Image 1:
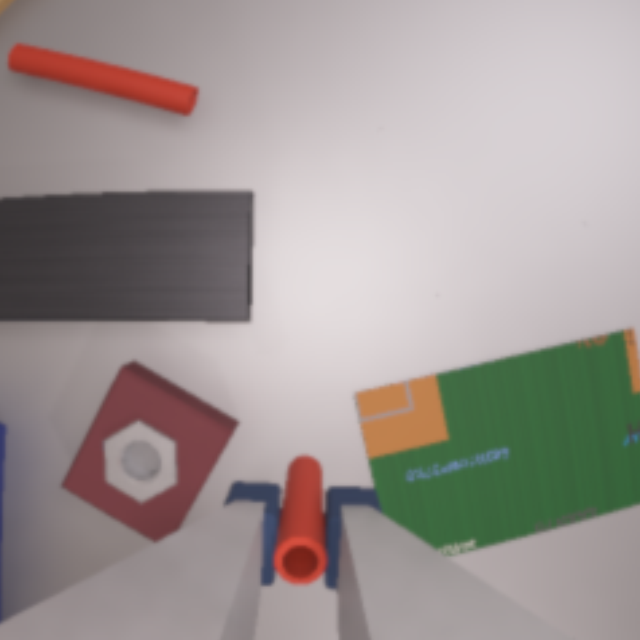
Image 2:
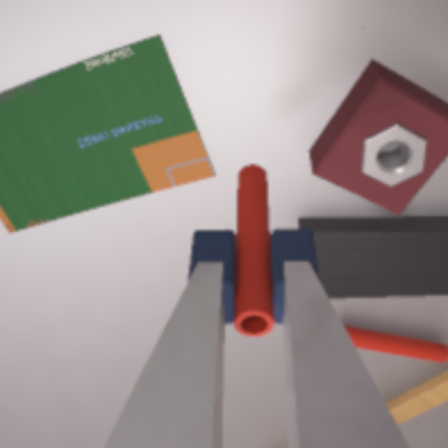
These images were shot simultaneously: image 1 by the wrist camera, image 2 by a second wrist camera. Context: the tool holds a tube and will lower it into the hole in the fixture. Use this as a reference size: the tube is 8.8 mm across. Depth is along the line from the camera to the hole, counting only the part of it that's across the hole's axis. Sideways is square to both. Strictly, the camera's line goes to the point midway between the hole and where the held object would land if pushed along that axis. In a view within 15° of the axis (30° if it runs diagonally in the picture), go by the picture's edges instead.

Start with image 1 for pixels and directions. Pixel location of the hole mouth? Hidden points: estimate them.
[139, 462]
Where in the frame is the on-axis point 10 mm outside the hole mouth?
[129, 472]
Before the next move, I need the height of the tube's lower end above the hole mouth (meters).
0.0080 m
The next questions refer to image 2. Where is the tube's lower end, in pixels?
[252, 176]
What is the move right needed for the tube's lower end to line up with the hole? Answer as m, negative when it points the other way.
0.0429
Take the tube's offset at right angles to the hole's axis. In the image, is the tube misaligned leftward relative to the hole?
Yes
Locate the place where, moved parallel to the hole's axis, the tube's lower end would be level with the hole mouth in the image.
[252, 161]
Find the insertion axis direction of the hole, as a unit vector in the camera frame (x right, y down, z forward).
[-0.02, -0.68, 0.73]
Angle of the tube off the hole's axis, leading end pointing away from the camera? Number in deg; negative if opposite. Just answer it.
0
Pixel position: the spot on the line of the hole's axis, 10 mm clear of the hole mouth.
[401, 175]
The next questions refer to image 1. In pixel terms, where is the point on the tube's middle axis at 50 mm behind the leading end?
[301, 546]
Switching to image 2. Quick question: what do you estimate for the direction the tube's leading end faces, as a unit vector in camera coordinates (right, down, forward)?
[-0.02, -0.68, 0.73]
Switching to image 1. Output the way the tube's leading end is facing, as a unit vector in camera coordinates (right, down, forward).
[0.04, -0.18, 0.98]
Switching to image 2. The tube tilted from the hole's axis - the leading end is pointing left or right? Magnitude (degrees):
0 degrees
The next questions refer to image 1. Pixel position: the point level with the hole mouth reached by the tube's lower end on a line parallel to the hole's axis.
[305, 464]
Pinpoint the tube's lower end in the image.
[304, 472]
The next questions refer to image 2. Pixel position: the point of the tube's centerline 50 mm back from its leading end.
[253, 301]
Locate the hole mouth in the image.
[394, 157]
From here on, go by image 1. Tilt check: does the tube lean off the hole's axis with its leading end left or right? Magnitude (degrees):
0 degrees
